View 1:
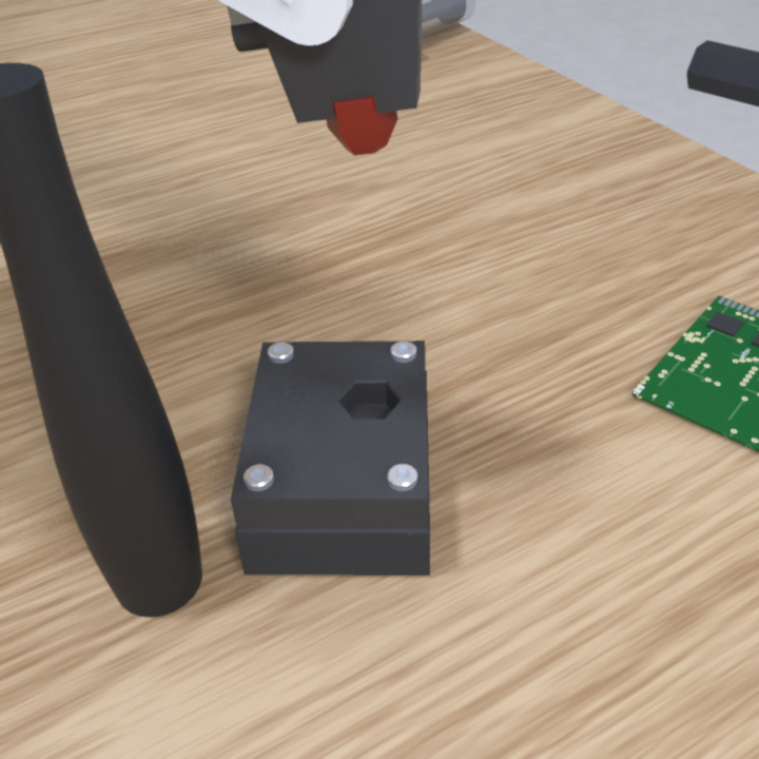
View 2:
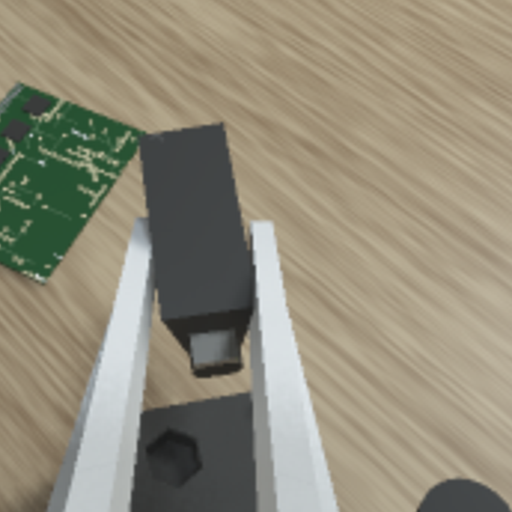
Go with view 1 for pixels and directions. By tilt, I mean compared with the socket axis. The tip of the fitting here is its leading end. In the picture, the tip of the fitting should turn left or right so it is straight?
left
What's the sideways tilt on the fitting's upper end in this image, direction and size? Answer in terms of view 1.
Left, 7°
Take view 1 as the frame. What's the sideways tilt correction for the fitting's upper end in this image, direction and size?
Right, 7°
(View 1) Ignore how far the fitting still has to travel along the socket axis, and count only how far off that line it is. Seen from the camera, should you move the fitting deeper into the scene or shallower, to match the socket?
Deeper
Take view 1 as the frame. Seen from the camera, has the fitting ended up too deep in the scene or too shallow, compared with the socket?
Too shallow
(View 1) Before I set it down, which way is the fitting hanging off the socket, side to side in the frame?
Right
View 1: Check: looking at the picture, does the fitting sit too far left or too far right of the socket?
Too far right
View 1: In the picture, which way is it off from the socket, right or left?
right
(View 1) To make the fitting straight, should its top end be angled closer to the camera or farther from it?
It should be angled closer to the camera.
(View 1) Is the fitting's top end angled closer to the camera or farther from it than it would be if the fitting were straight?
It's angled farther from the camera.
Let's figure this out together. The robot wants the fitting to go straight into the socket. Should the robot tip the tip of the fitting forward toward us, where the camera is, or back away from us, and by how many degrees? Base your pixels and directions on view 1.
Back away from us, 7 degrees.
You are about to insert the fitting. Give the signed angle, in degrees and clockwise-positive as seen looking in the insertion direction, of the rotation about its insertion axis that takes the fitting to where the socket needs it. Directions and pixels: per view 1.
-4°
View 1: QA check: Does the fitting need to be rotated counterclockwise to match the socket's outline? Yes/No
Yes
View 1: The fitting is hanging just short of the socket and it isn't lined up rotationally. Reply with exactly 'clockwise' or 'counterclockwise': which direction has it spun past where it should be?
clockwise
